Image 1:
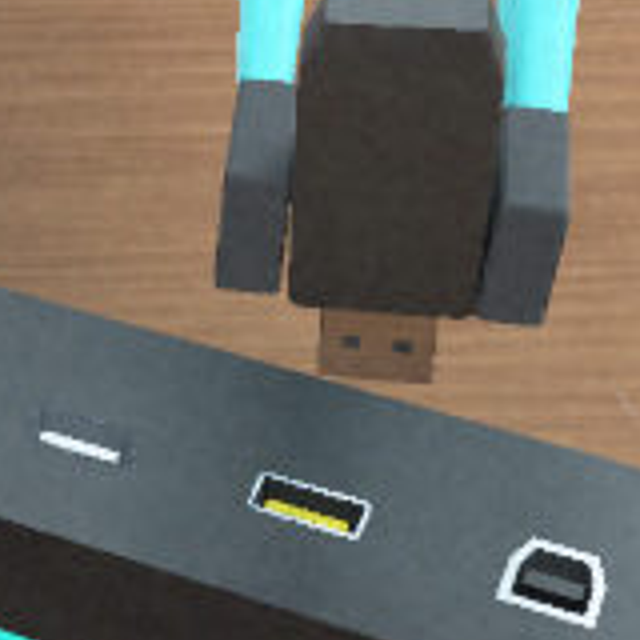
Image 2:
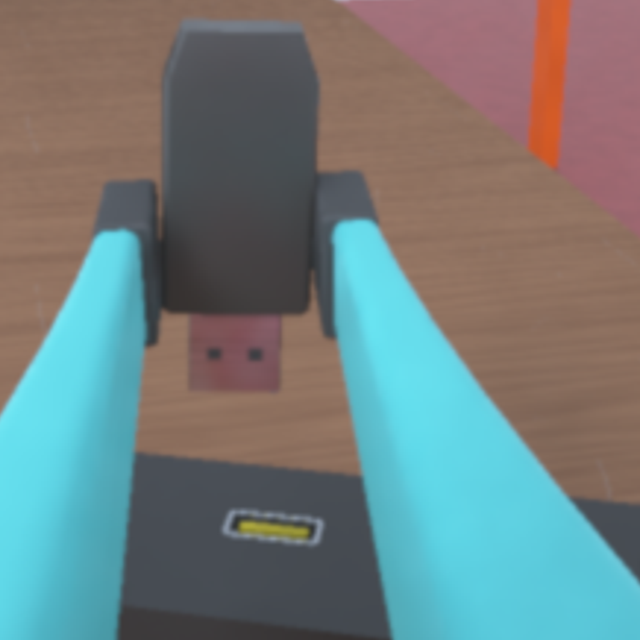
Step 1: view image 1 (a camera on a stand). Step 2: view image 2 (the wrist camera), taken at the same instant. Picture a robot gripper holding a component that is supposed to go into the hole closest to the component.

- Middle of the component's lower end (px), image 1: [374, 366]
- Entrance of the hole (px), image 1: [309, 505]
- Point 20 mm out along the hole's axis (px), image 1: [323, 386]
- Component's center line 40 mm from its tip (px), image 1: [400, 74]
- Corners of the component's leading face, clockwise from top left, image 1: [319, 347], [433, 356], [431, 386], [316, 377]
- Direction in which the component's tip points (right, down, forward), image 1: [0.10, 0.70, 0.71]
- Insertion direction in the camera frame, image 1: [0.06, 0.70, 0.71]
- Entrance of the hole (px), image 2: [273, 527]
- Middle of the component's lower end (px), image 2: [233, 384]
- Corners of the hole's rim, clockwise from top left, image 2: [233, 512], [319, 522], [314, 542], [226, 532]
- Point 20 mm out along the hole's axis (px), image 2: [272, 400]
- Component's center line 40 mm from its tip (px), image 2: [240, 91]
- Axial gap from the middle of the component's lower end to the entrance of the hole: 23.0 mm
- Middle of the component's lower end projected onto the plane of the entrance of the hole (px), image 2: [236, 532]
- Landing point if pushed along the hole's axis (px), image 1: [355, 504]

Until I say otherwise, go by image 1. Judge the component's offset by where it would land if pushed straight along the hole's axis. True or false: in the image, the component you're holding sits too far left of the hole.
False

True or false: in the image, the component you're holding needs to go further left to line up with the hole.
True

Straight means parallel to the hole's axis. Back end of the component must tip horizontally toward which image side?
Right

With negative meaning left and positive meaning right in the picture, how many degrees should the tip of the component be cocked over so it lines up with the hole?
-2°

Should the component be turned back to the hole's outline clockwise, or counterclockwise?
clockwise

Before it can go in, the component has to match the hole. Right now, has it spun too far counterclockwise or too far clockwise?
counterclockwise
